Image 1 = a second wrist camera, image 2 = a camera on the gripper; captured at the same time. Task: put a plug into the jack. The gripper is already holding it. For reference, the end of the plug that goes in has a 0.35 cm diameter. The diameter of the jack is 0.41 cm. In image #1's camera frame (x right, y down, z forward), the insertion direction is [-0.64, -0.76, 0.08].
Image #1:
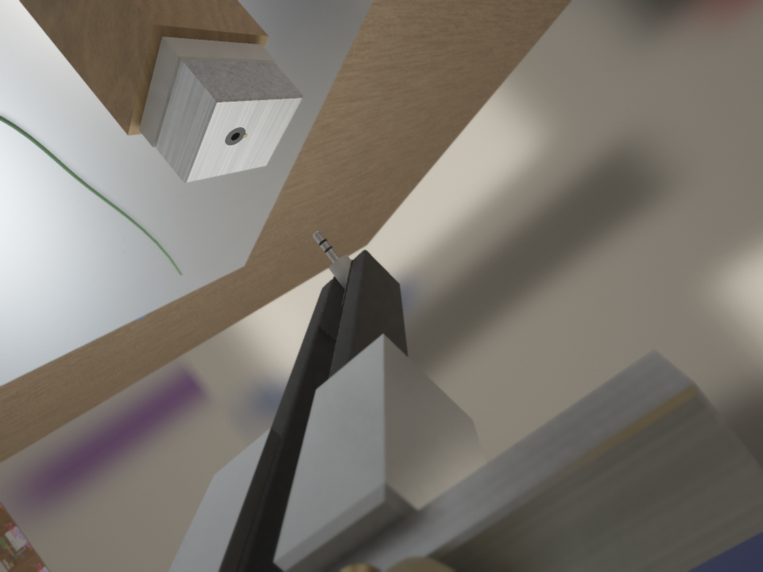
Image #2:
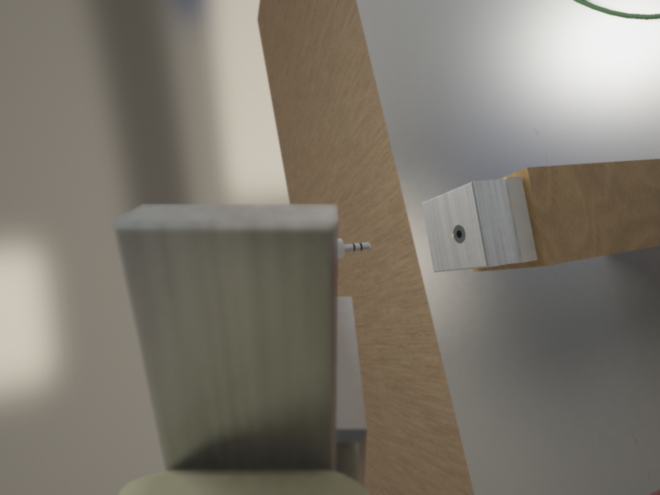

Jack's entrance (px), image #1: [235, 136]
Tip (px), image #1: [315, 233]
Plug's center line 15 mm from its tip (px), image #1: [339, 263]
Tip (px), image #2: [369, 246]
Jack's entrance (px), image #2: [459, 234]
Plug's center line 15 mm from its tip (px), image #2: [339, 248]
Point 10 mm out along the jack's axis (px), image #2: [442, 236]
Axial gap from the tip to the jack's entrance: 50.1 mm
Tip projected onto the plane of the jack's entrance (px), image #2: [459, 234]
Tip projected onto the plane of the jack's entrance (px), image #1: [235, 136]
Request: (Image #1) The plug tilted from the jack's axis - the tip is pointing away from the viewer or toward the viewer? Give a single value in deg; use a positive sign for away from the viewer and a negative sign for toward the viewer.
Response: 0
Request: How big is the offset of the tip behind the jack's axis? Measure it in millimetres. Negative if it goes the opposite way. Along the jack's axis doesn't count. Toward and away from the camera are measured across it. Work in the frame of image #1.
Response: -0.1
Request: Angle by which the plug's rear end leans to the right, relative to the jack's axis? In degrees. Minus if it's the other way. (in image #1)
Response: -2
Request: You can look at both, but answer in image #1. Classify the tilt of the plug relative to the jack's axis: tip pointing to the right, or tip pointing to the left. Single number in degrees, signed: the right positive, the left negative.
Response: 2
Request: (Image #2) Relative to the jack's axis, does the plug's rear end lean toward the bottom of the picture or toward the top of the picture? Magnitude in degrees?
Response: Up, 2°
